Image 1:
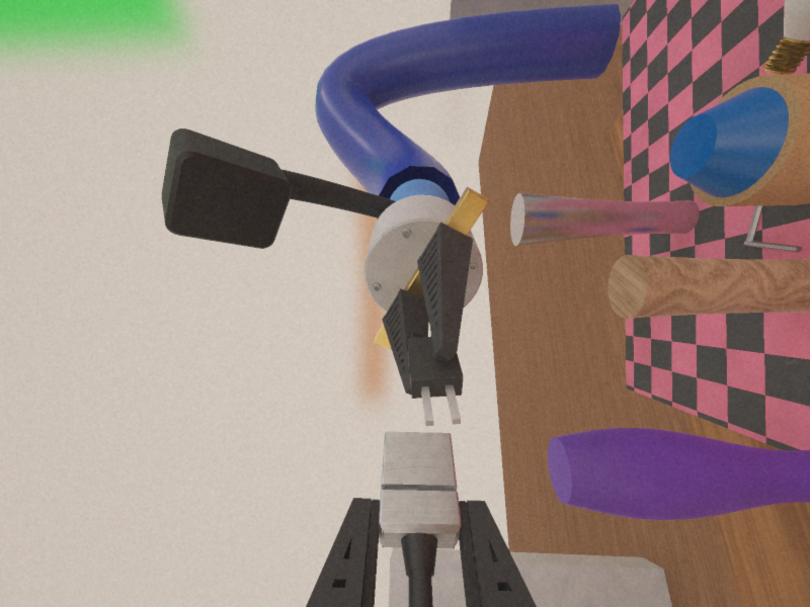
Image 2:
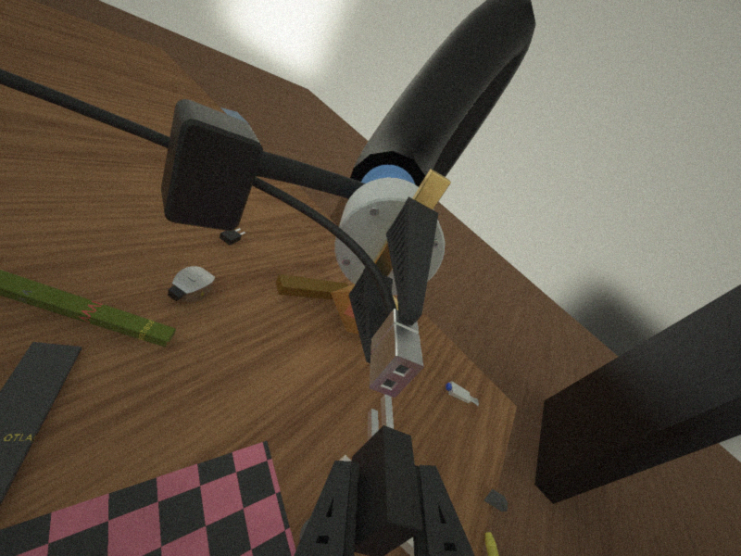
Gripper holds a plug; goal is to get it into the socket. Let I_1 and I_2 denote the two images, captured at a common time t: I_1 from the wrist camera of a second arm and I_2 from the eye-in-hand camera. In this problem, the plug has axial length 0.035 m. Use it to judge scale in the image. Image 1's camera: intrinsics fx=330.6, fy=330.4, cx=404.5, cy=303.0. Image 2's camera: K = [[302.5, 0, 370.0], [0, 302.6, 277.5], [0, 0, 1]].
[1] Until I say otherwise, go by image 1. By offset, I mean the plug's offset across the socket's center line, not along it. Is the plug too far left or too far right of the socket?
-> right
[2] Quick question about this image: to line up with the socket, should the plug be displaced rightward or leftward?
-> It should be displaced leftward.
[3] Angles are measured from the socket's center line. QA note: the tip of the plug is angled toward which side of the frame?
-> Right
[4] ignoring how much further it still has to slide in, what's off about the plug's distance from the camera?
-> it's too close
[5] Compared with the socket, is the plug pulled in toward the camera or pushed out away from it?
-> Pulled in
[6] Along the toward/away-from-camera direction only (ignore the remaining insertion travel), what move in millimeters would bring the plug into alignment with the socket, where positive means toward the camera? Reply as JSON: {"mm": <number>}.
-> {"mm": -0.9}
